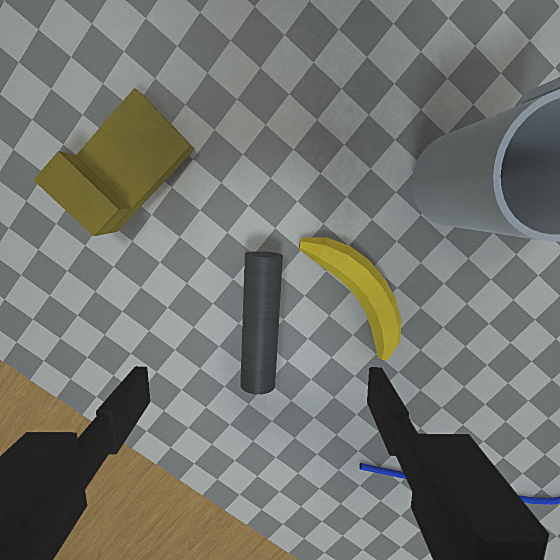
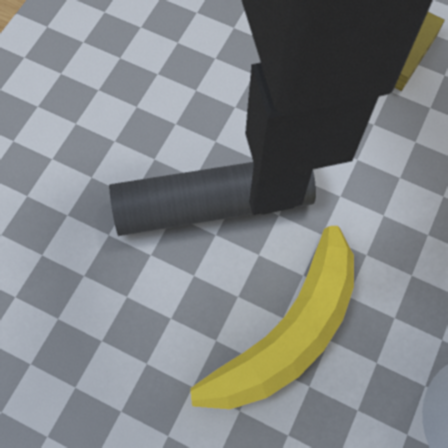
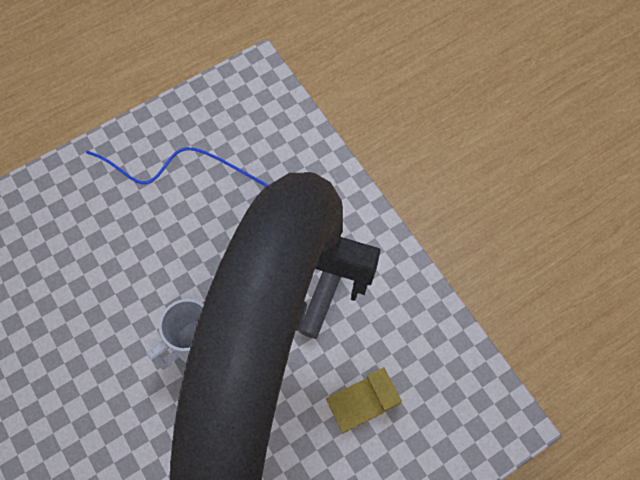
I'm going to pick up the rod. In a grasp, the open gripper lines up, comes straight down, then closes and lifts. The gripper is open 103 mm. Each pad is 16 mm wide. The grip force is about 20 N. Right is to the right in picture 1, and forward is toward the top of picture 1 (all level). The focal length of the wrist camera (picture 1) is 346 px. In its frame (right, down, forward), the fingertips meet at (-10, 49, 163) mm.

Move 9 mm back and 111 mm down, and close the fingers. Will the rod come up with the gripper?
Yes.
